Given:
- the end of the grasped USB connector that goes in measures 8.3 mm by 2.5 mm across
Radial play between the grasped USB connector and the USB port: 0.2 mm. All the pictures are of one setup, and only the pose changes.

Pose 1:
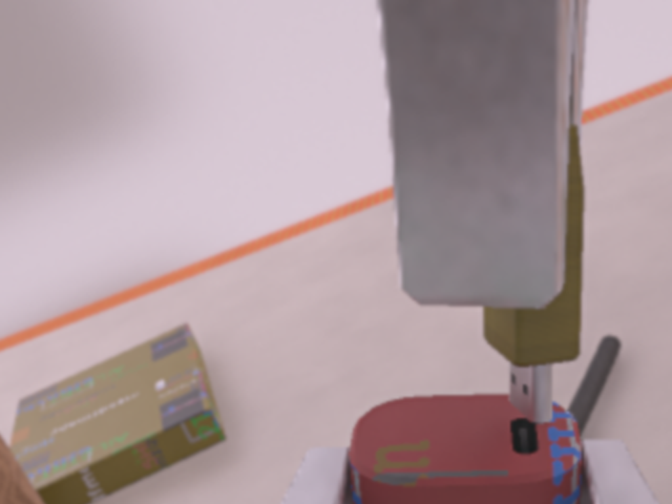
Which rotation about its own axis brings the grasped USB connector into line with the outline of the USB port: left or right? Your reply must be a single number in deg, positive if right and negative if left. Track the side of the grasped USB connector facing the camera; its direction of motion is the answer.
-18.1
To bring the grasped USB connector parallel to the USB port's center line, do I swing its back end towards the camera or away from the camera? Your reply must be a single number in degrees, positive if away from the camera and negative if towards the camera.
-5.9

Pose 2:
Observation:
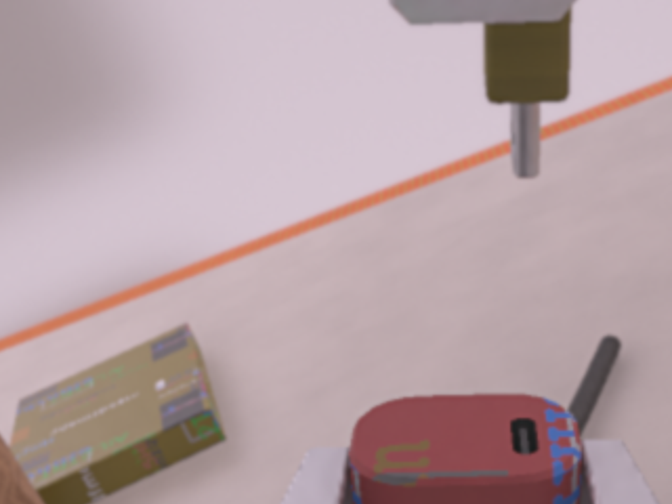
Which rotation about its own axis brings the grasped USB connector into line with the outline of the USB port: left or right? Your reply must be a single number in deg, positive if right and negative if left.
0.0
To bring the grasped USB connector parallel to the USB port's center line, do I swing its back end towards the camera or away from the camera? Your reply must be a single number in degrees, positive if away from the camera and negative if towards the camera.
0.0

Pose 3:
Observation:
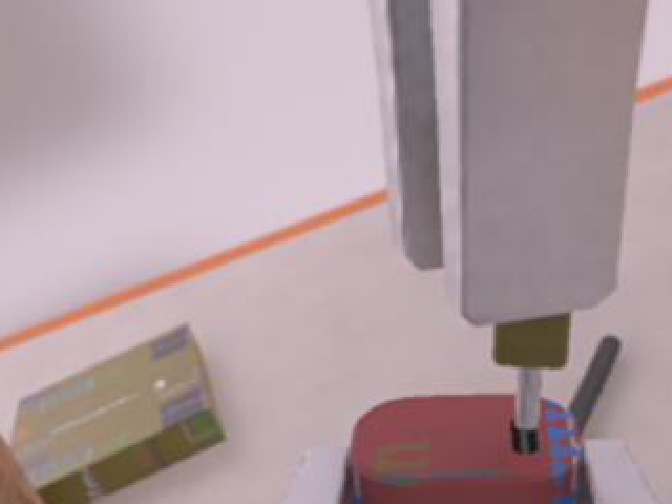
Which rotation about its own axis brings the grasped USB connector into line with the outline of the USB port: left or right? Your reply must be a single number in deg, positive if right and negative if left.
5.2
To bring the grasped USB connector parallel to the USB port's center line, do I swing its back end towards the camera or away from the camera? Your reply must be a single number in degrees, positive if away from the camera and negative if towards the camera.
-8.2

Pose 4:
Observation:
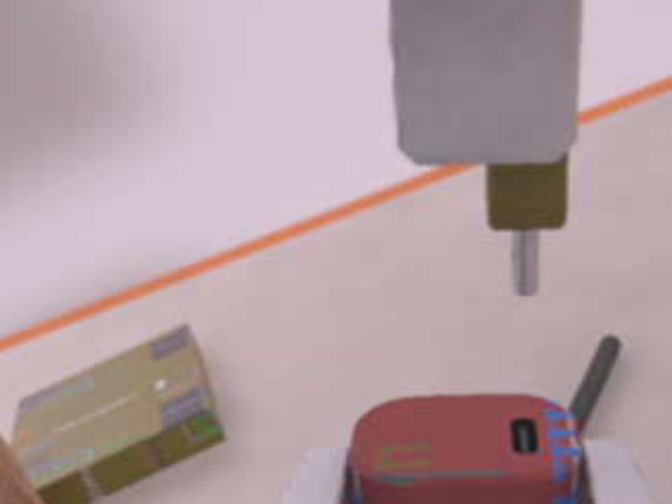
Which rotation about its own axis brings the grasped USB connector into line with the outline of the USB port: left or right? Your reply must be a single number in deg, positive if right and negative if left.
0.0
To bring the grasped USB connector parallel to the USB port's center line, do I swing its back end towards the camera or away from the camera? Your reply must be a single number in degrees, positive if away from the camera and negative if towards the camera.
0.0

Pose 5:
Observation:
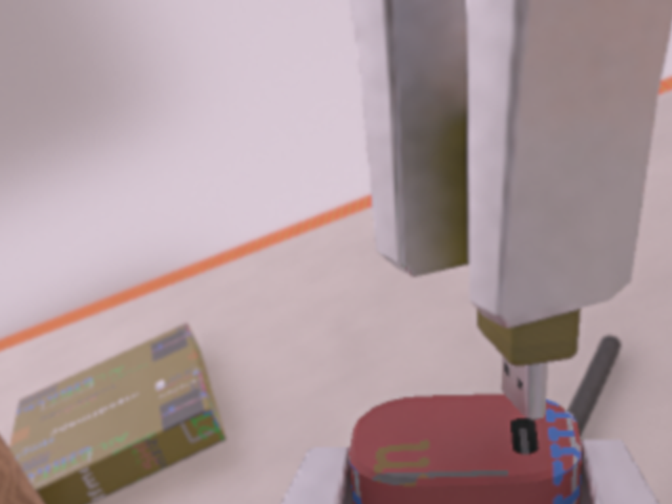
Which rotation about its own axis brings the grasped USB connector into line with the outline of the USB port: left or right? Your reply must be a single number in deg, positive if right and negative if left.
-19.9
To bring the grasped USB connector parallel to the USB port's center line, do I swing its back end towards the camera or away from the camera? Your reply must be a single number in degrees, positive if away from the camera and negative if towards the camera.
0.9
